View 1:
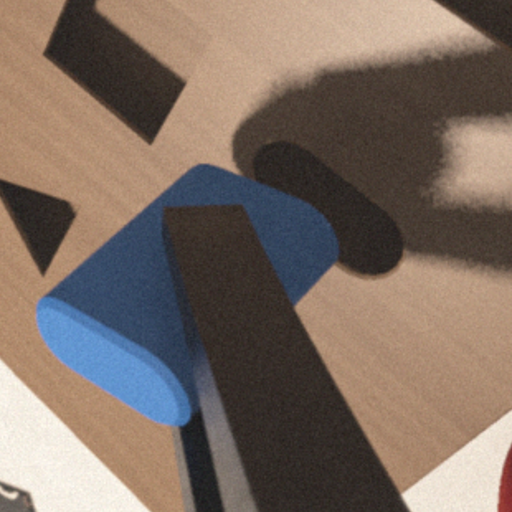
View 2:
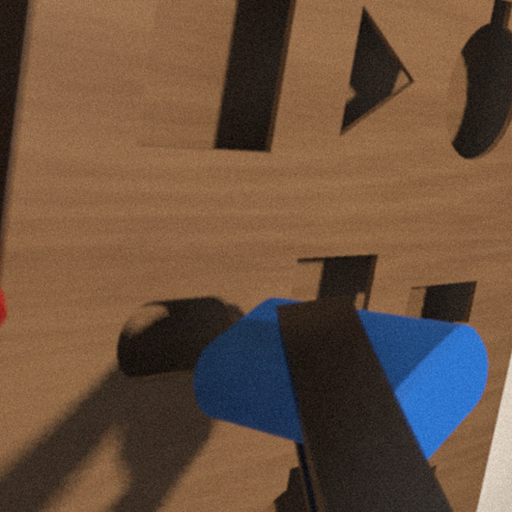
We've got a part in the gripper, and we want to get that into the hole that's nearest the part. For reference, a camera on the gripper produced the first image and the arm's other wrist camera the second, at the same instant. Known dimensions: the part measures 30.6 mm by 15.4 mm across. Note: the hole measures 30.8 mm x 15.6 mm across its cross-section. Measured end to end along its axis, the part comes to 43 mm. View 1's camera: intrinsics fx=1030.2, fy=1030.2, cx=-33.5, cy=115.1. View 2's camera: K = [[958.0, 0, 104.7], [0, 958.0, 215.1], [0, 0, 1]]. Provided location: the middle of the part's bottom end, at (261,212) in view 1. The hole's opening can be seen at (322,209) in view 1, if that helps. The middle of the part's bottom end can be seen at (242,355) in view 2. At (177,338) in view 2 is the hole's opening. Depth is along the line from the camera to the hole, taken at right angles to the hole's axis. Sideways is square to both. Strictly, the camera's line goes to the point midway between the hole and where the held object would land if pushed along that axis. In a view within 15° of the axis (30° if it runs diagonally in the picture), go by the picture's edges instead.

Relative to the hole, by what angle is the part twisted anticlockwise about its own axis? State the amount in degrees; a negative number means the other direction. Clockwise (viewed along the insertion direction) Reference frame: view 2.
25
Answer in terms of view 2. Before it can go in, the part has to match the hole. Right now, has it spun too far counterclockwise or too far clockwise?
counterclockwise
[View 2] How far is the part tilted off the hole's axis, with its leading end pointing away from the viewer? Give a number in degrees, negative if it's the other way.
4
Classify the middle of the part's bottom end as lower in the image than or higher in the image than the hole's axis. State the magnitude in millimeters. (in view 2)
higher, 2 mm
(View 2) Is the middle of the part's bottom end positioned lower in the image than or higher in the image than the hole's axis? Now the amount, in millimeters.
higher, 2 mm
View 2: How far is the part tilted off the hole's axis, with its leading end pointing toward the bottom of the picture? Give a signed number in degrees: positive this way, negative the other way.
9
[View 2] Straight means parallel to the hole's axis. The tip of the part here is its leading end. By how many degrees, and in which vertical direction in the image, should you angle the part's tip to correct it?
9° up
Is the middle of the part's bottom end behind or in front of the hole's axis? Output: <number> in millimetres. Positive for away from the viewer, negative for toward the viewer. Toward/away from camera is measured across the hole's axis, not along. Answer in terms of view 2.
6
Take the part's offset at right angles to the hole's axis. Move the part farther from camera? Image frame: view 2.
No
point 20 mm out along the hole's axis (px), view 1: (266,263)
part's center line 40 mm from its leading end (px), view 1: (114,354)
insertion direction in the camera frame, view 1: [0.68, -0.39, 0.62]
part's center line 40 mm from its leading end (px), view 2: (430,395)
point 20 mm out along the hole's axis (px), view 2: (253,373)
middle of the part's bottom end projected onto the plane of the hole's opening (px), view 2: (201,336)
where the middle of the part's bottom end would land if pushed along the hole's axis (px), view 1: (293,184)
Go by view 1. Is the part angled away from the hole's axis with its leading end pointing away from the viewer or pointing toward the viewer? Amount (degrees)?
toward, 10 degrees
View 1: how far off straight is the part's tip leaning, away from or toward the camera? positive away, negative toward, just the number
-10°
